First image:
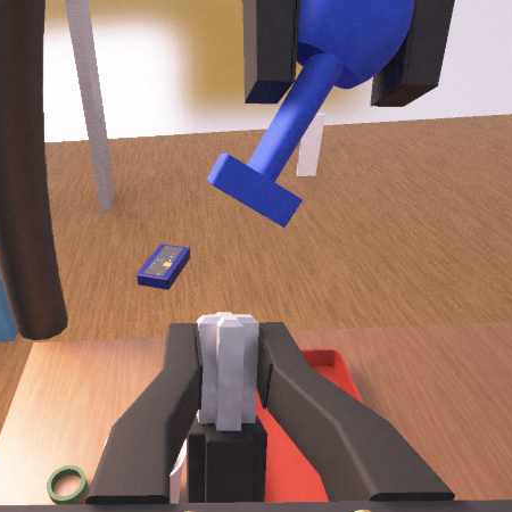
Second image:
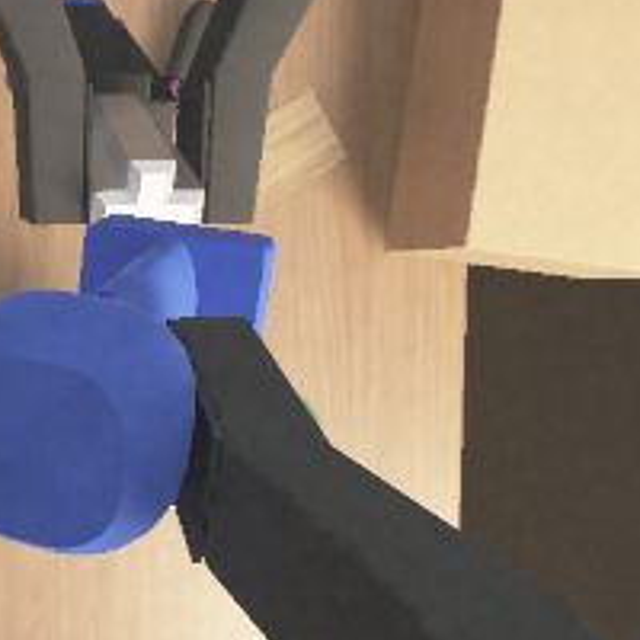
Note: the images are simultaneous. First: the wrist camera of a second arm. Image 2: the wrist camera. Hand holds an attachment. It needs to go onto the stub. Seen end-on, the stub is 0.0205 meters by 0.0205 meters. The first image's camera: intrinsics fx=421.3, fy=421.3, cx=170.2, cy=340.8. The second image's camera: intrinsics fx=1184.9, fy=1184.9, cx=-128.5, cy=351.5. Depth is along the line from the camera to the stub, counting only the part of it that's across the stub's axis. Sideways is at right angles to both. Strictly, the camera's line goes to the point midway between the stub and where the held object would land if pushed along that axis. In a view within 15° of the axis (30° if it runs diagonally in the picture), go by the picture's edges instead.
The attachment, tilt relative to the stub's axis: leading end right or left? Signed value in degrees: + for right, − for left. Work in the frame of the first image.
-30
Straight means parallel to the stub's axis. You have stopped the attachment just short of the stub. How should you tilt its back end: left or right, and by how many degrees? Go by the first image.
Left, 30°
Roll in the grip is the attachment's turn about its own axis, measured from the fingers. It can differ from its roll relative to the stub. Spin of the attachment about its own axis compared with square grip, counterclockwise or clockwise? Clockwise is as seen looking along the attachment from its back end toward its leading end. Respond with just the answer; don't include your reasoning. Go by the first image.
clockwise
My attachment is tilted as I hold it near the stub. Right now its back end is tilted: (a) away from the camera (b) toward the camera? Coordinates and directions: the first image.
b
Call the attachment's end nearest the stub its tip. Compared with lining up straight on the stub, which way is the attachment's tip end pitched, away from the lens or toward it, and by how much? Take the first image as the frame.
Away from the lens, 7°
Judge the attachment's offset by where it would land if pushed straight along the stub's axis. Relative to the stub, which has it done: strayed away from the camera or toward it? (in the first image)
toward
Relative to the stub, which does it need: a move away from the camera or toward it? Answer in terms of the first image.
away
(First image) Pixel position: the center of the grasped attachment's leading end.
(243, 202)
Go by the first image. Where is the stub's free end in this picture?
(227, 315)
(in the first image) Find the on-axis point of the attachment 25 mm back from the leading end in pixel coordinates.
(287, 127)
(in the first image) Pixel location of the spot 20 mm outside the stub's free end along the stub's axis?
(229, 257)
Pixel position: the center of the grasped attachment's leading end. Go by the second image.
(177, 306)
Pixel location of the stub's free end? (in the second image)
(149, 216)
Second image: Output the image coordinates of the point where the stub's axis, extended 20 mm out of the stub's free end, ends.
(174, 265)
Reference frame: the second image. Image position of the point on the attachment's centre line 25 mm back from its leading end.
(132, 351)
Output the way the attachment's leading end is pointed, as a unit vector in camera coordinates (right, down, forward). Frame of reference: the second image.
[0.47, -0.28, 0.84]
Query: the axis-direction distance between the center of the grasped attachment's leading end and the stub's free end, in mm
37.9
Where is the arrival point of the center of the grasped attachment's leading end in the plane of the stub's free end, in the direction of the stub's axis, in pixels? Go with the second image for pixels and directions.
(128, 207)
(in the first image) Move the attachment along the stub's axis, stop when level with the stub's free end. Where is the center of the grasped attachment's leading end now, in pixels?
(239, 316)
